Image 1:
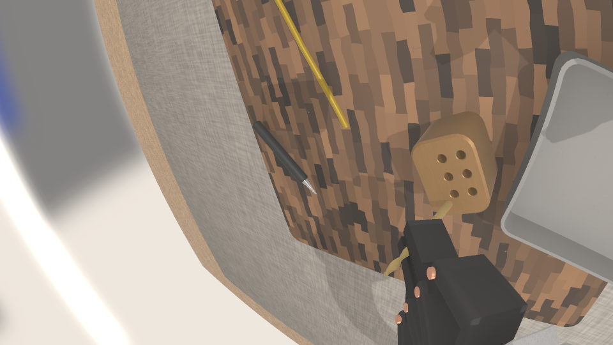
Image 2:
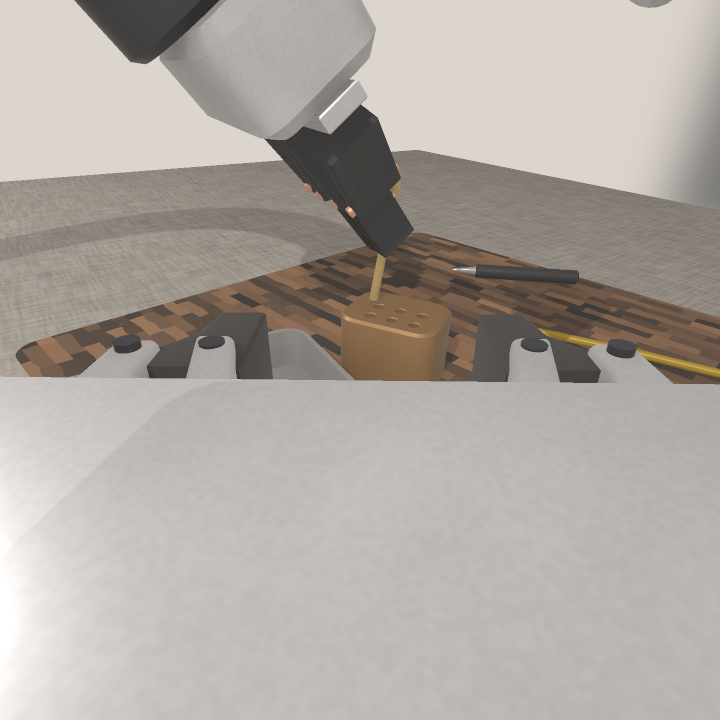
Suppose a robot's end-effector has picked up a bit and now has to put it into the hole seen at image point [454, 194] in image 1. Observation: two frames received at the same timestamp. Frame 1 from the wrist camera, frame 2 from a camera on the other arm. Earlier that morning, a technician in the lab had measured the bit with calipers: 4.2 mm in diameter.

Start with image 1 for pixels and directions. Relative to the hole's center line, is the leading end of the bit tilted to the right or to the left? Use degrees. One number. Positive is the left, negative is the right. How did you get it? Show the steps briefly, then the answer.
Leading end at (449, 203)
50 mm back along its center line: (401, 258)
If it were straight, that would be at (416, 267)
The difference has a component of 17.5 px to the left
At about 2.14 px/mm, that's 17.5 / 2.14 = 8.2 mm
Its tail end leans asin(8.2 / 50) = 9° that way, so its leading end points to the right
=> -9

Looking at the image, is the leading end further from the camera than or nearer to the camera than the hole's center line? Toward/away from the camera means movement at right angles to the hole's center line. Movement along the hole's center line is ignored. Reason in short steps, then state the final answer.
Image 1: leading end at (449, 203), hole at (454, 194)
Image 2: leading end at (373, 300), hole at (379, 306)
Let g be the gap along the axis, d the offset away from image 1's camera, and s the offset to the right in image 1
s ≈ -0.1 mm
In image 1 it looks 5.7 mm out along the axis: 0.62 g + 0.79 d = 5.7
In image 2 it looks 2.9 mm out along the axis: 0.91 g + 0.36 d - 0.21 s = 2.9
Solving: g = 0.4 mm, d = 6.9 mm
=> further
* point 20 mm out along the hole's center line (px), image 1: (443, 216)
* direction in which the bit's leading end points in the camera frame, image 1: [0.75, -0.43, 0.50]
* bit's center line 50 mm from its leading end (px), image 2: (393, 196)
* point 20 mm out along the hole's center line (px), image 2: (381, 267)
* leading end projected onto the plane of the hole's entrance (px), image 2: (373, 300)
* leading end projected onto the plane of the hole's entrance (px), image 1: (449, 202)
